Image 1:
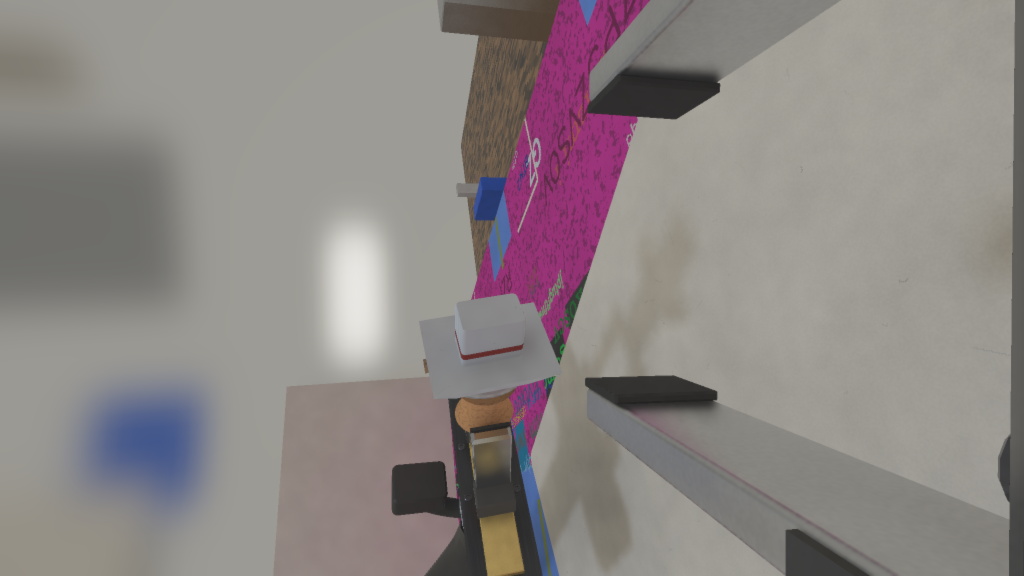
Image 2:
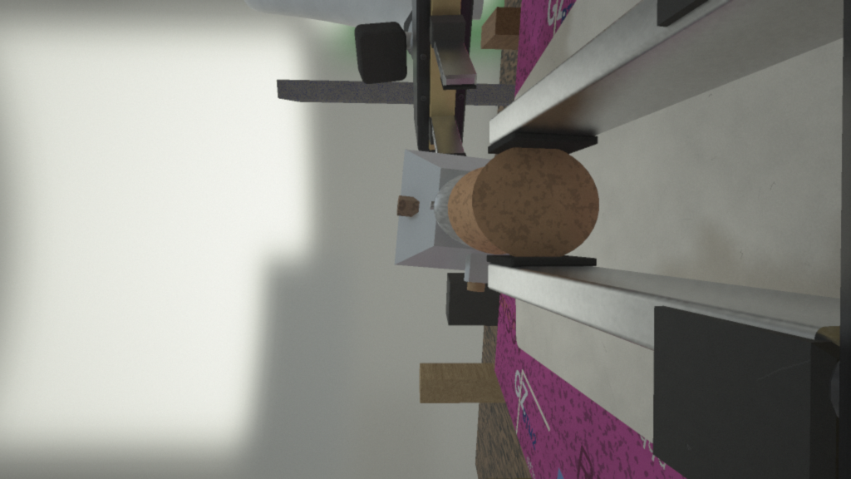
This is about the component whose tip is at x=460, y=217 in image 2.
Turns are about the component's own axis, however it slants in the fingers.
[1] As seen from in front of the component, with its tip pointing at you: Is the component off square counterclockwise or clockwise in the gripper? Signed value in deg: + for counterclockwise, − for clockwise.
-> 5
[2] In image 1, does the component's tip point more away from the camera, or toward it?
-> toward
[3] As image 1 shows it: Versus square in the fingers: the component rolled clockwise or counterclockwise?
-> counterclockwise
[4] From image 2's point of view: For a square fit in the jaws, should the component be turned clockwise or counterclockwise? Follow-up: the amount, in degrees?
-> counterclockwise, 5°
